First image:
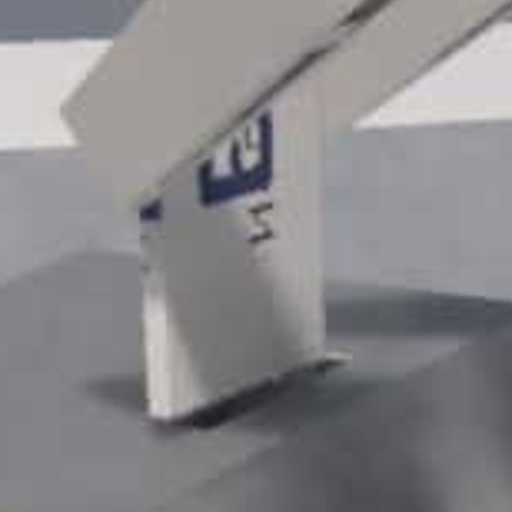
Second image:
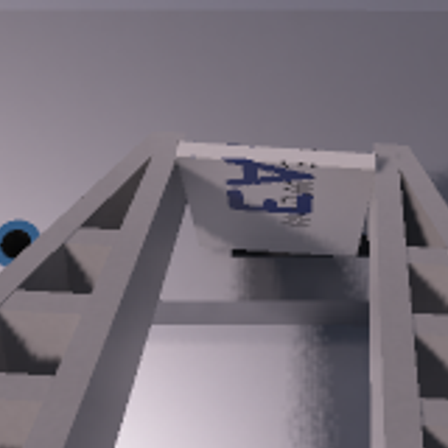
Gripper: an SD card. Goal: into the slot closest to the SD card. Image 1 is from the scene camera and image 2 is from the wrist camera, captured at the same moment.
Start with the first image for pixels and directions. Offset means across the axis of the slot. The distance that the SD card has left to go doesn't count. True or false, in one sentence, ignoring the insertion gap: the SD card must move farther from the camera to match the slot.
True, it must move farther from the camera.
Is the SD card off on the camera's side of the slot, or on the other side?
the camera's side
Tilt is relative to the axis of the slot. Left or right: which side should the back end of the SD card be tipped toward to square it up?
Right
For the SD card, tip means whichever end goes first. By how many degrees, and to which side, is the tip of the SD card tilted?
2.6° to the right
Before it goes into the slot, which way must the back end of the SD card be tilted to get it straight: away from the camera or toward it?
The back end must be tilted 3.4° toward the camera.
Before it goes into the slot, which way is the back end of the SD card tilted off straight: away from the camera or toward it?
The back end is tilted 3.4° away from the camera.
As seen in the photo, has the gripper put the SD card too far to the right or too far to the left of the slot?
It has put it too far to the left.
